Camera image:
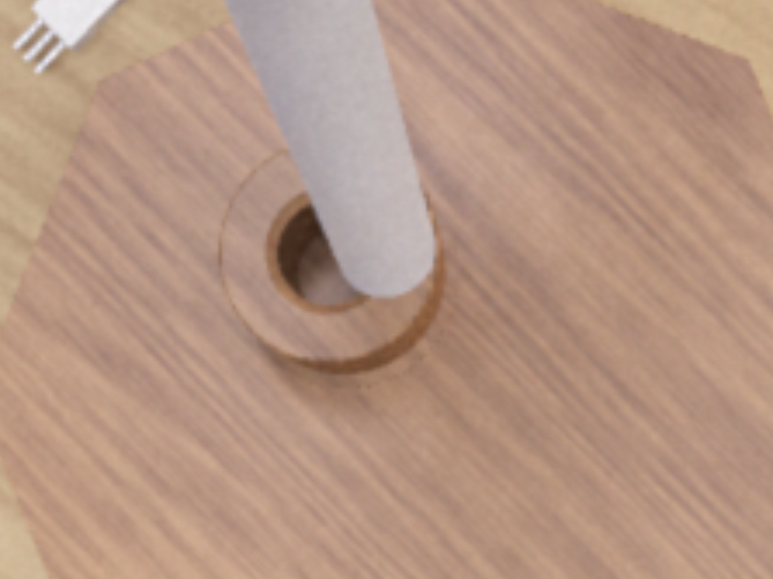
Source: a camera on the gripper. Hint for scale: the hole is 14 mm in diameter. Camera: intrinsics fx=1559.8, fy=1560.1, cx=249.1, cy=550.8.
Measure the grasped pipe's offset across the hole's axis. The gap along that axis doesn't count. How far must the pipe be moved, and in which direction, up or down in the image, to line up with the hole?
2 mm up
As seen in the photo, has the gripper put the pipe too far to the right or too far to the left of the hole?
It has put it too far to the right.
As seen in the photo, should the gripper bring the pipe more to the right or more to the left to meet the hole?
It should bring it more to the left.
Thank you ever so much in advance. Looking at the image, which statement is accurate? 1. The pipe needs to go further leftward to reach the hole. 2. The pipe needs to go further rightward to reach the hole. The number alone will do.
1
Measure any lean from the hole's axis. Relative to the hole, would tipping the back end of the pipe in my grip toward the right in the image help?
Yes
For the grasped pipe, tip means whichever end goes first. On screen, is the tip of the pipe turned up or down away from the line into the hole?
down
